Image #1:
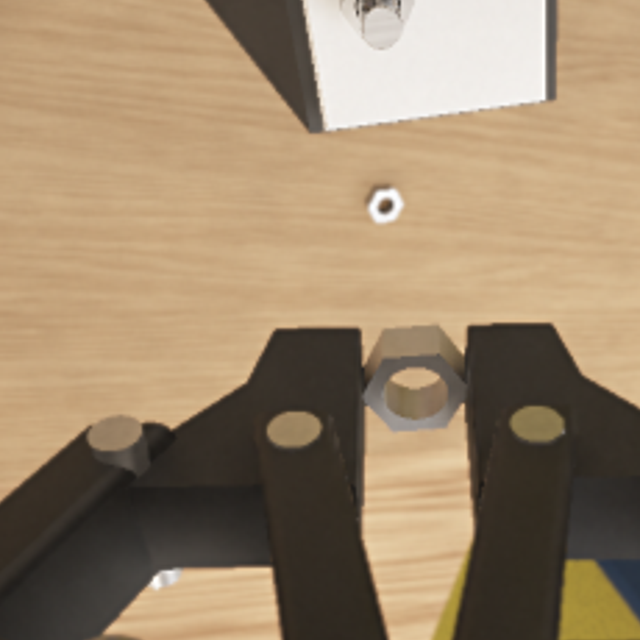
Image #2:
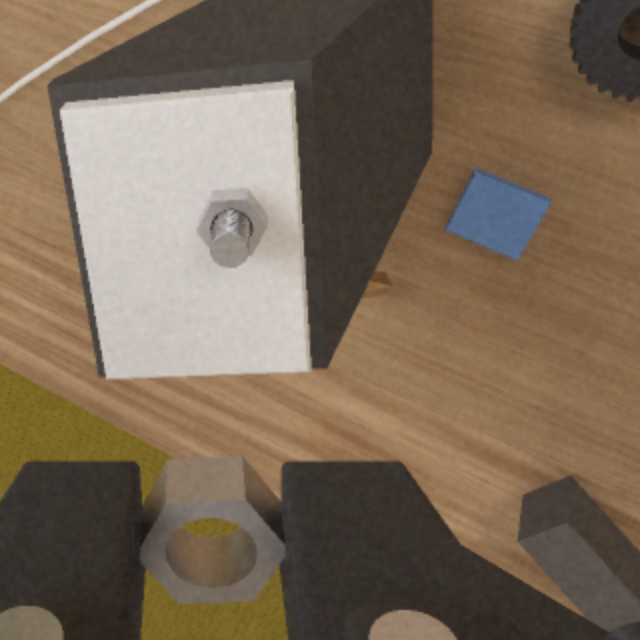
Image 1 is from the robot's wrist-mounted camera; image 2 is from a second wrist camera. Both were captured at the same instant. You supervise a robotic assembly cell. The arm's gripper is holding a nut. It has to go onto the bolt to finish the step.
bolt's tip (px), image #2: (229, 251)
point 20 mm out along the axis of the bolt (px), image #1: (392, 92)
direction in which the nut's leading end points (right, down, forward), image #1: [-0.02, -0.76, 0.65]
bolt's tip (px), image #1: (381, 28)
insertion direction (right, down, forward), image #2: [0.14, -0.42, 0.89]
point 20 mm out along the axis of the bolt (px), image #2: (222, 318)
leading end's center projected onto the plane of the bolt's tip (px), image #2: (238, 198)

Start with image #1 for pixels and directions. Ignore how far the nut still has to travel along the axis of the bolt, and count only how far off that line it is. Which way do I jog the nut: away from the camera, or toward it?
toward

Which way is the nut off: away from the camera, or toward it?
away
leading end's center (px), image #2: (210, 504)

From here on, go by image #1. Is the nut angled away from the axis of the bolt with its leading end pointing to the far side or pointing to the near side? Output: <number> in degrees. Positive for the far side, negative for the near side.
1
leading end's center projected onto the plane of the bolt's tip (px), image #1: (375, 89)
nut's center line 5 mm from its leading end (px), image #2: (211, 552)

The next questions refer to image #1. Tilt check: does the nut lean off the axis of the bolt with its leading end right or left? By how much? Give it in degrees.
4° right

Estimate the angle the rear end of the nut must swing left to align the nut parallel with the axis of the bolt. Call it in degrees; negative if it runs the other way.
-4
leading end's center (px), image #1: (414, 362)
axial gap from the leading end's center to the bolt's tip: 64.0 mm

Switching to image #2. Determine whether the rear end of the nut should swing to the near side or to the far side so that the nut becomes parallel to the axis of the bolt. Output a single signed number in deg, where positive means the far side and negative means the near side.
0
